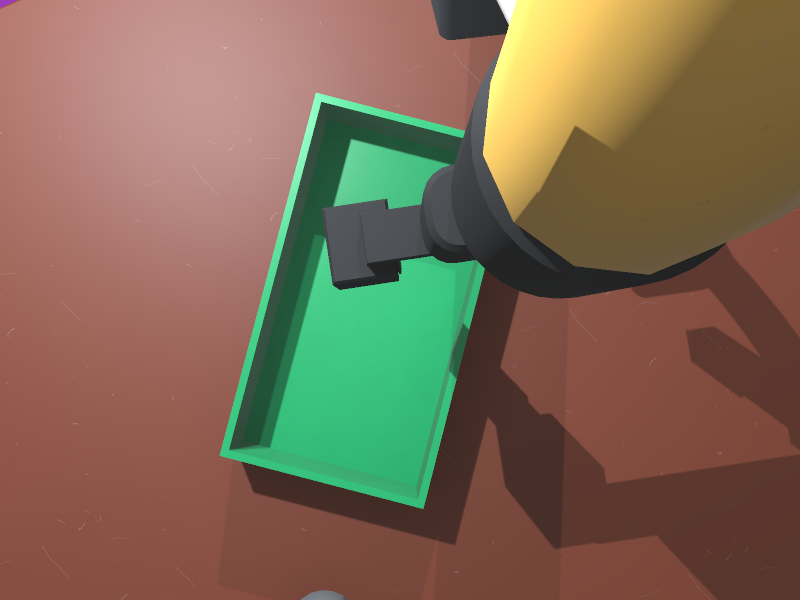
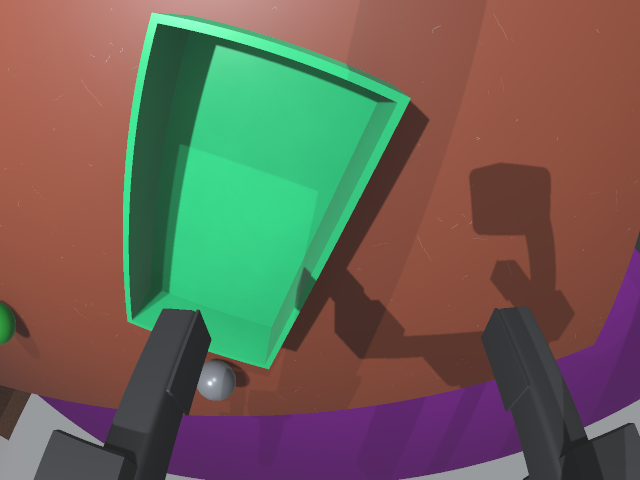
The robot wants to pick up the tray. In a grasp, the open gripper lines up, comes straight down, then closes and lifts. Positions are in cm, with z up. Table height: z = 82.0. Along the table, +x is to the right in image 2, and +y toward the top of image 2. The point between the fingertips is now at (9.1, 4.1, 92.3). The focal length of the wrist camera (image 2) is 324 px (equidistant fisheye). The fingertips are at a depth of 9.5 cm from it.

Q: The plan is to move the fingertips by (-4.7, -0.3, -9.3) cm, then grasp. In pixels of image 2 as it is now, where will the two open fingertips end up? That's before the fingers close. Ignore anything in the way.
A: (181, 199) and (338, 195)

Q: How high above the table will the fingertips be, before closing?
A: 1.1 cm

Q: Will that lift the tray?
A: No.

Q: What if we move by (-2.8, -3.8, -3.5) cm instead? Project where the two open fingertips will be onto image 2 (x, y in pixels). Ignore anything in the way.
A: (190, 315) and (378, 320)

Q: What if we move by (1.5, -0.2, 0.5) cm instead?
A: (250, 346) and (527, 335)

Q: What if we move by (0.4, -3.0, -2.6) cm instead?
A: (248, 325) and (453, 323)
